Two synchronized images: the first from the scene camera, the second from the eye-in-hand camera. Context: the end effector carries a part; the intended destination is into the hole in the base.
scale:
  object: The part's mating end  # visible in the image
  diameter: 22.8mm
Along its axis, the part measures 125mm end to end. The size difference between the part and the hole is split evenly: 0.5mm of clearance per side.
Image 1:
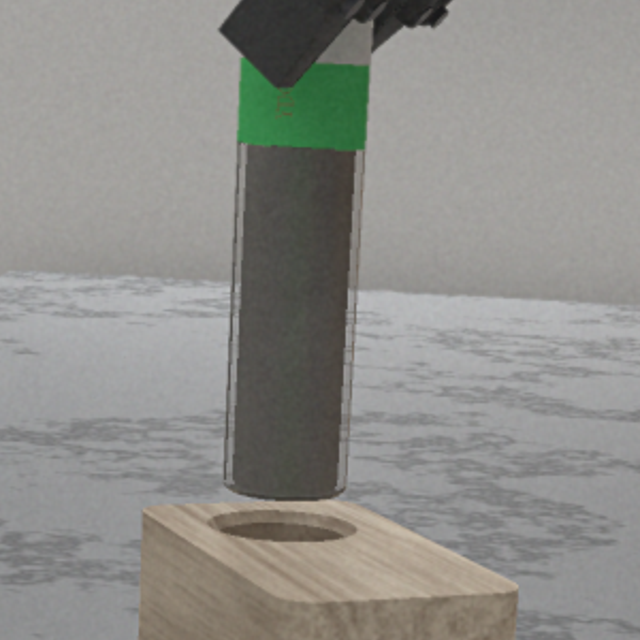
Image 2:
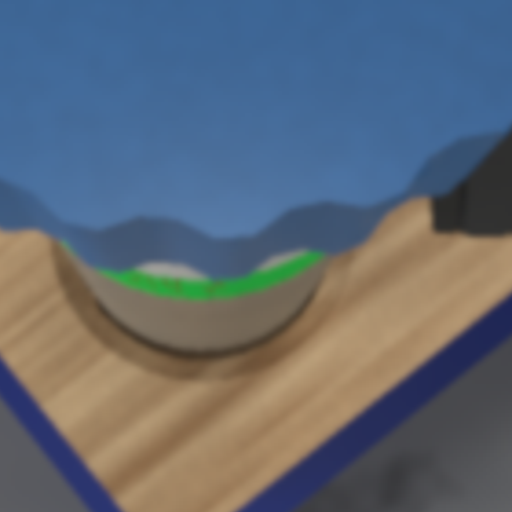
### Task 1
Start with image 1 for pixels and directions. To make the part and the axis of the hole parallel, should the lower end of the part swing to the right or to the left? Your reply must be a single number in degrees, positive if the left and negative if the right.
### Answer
0
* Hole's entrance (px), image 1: (282, 525)
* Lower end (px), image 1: (284, 490)
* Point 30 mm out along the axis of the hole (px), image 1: (290, 363)
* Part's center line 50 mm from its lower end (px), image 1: (298, 214)
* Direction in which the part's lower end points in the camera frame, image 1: [-0.06, 0.97, 0.24]
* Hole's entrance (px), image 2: (202, 228)
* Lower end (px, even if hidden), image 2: (202, 220)
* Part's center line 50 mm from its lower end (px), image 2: (201, 135)
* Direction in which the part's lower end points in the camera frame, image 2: [0.02, 0.06, 1.00]
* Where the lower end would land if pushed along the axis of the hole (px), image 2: (202, 228)
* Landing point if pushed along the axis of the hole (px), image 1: (282, 525)
